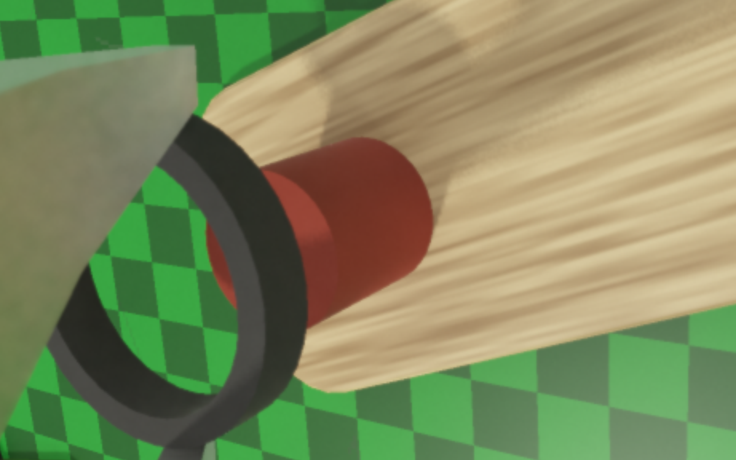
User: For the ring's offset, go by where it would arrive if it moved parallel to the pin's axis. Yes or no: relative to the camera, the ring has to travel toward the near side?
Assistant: Yes

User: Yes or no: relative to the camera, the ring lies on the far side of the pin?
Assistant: Yes

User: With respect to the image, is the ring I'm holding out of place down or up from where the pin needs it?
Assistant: up
